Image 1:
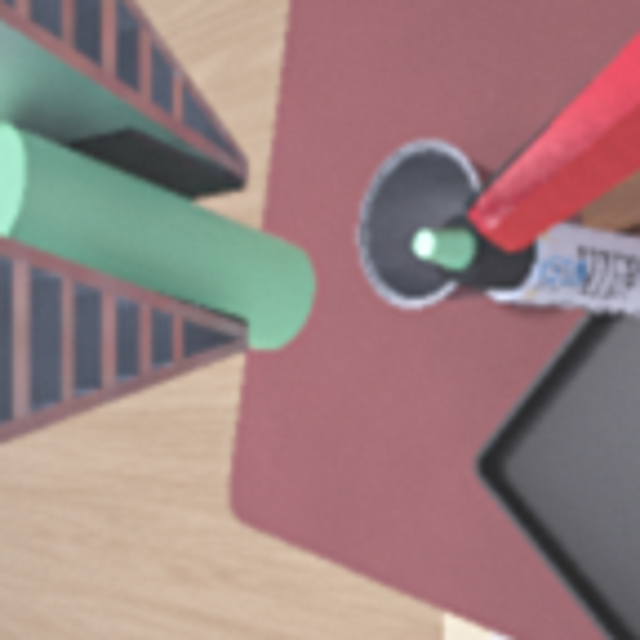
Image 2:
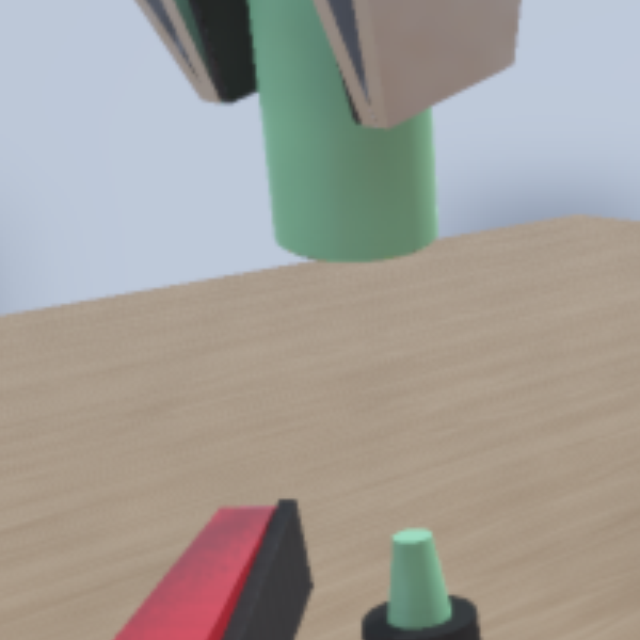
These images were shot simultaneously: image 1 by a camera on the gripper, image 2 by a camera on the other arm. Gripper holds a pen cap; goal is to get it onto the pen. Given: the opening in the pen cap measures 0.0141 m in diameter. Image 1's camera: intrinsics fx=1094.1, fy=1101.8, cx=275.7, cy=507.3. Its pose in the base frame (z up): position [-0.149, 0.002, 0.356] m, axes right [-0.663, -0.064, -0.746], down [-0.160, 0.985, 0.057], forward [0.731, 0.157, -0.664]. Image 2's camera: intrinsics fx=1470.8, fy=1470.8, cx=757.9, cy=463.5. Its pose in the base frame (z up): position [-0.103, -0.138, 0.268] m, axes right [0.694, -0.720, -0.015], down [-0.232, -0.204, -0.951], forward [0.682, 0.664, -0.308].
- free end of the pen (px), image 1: (424, 243)
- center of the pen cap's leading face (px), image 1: (274, 296)
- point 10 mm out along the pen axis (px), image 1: (383, 237)
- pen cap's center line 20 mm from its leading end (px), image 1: (177, 261)
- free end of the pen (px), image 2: (412, 535)
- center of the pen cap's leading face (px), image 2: (357, 235)
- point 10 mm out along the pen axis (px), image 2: (403, 442)
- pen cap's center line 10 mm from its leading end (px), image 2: (349, 139)
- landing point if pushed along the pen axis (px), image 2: (384, 504)
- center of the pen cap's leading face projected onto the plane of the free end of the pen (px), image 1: (403, 308)
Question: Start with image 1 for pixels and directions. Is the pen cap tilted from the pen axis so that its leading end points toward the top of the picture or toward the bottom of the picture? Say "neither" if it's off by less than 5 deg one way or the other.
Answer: down
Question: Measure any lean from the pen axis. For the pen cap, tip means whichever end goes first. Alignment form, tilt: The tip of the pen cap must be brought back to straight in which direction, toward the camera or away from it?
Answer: The tip must be brought back 4° toward the camera.
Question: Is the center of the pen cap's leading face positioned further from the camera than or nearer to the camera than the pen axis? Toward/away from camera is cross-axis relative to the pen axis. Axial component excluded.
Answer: further
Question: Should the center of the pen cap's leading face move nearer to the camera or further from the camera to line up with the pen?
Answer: nearer
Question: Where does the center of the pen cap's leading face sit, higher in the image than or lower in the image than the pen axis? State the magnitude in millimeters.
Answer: lower, 10.8 mm
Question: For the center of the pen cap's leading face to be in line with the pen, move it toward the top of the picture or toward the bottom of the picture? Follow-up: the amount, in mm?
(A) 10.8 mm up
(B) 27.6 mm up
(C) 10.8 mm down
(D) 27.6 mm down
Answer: A
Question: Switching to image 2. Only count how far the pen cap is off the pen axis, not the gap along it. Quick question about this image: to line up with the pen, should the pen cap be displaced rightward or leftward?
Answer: It should be displaced rightward.
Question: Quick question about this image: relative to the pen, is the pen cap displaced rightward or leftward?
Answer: It's displaced leftward.
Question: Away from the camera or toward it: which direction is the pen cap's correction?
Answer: Toward the camera.
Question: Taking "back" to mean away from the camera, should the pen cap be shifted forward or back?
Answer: forward
